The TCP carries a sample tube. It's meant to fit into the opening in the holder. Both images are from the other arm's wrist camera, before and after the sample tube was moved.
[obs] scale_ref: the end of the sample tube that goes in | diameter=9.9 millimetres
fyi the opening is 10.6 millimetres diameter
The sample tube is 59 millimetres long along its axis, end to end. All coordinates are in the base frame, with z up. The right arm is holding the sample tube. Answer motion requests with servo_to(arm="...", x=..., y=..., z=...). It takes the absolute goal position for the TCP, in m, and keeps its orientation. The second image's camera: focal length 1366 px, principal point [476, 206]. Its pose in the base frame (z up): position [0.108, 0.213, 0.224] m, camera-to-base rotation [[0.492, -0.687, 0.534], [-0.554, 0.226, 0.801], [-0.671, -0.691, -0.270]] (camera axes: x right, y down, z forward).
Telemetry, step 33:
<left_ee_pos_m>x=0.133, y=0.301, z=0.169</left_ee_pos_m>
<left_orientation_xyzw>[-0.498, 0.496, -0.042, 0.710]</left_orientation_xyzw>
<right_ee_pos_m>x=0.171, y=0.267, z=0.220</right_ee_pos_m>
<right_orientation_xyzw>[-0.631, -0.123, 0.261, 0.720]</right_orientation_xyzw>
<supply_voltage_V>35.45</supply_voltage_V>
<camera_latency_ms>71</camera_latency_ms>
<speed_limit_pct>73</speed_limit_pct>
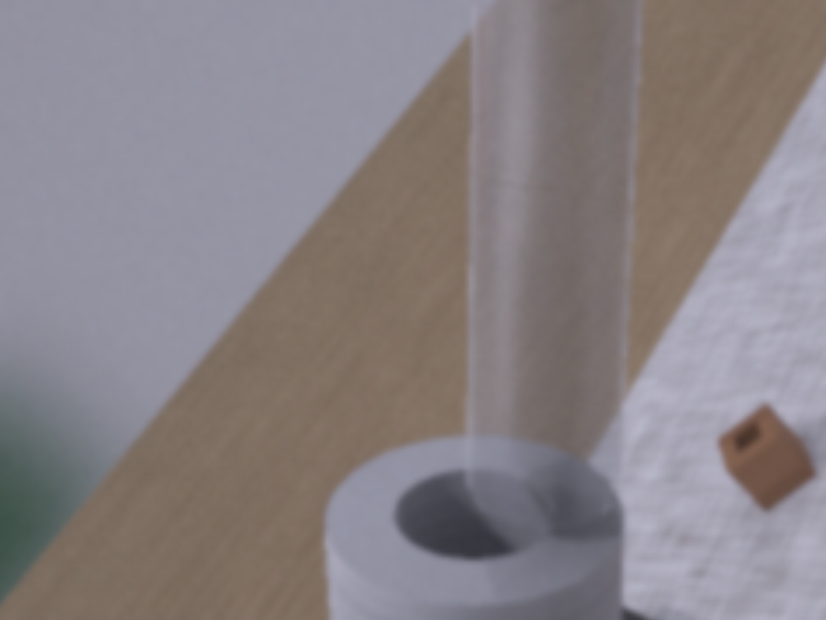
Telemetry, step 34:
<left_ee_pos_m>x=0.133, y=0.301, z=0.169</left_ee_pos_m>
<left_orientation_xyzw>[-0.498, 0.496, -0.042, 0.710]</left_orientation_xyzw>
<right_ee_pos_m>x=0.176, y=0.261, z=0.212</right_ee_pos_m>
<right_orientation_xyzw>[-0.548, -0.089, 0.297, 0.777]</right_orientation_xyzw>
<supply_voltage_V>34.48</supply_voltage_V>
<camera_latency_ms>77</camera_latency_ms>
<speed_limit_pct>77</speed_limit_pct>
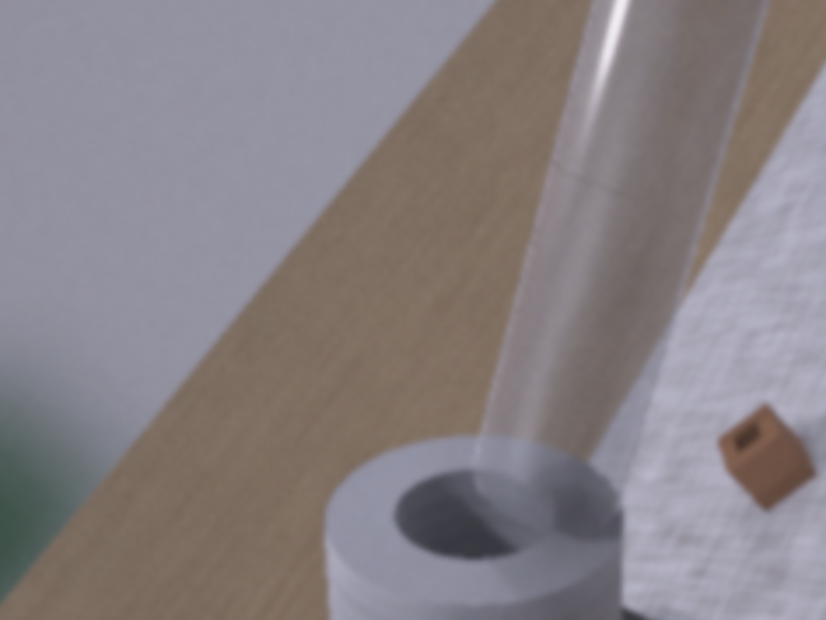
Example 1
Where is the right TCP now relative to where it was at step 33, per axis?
x=0.005, y=-0.006, z=-0.008
